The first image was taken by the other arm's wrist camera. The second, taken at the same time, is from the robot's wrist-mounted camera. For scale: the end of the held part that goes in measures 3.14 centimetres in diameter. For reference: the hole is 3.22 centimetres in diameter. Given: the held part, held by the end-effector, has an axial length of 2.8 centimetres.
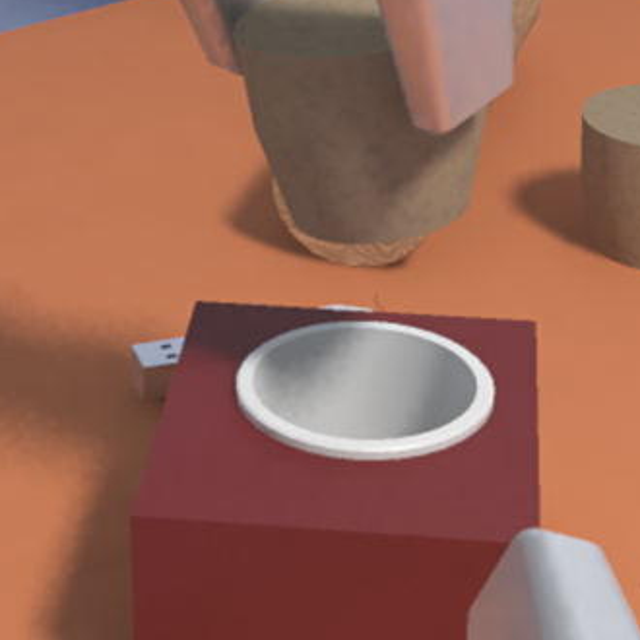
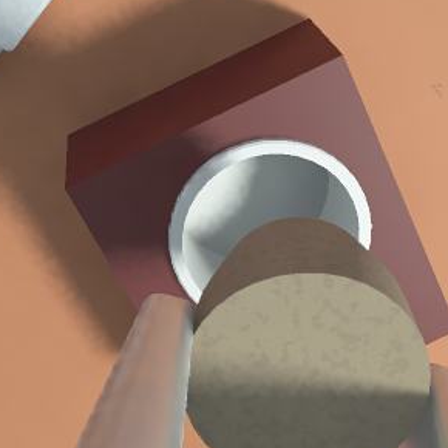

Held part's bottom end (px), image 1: [380, 207]
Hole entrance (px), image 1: [364, 381]
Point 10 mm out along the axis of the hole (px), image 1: [367, 319]
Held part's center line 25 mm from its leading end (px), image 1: [361, 32]
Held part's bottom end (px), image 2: [298, 288]
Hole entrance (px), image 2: [272, 239]
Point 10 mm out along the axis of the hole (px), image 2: [281, 262]
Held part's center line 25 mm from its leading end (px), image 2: [305, 374]
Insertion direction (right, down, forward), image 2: [-0.19, -0.43, 0.88]
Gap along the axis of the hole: 0.0262 m
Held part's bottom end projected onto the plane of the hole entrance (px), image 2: [272, 225]
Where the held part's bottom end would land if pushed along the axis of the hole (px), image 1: [373, 373]

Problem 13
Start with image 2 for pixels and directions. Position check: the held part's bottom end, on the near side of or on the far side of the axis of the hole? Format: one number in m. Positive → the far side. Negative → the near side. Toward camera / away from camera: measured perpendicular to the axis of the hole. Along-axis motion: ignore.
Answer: -0.0025

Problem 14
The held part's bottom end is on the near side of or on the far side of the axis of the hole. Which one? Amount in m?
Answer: Near side, 0.0025 m

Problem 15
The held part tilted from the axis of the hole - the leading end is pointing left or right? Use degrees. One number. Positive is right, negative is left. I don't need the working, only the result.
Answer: +8

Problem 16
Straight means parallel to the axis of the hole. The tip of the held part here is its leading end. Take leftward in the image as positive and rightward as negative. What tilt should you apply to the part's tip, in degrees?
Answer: 8°
